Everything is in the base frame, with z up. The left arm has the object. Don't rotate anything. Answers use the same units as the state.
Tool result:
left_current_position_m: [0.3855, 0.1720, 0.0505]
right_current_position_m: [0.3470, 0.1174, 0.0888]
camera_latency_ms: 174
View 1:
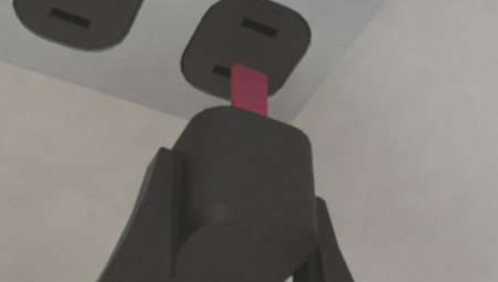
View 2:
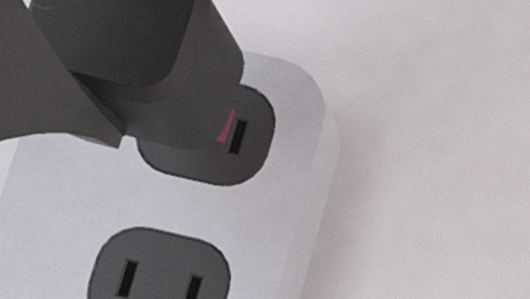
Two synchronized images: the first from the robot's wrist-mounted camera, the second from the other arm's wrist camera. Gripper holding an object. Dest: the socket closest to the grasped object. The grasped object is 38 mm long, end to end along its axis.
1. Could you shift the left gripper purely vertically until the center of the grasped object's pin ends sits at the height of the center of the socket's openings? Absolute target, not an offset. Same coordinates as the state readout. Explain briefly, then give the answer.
Now at [0.3855, 0.1720, 0.0505]
Move by [0.0000, 0.0000, -0.0102]
x: 0.3855 + 0.0000 = 0.3855
y: 0.1720 + 0.0000 = 0.1720
z: 0.0505 - 0.0102 = 0.0403
Answer: [0.3855, 0.1720, 0.0403]
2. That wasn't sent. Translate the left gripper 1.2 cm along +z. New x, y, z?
[0.3855, 0.1720, 0.0625]
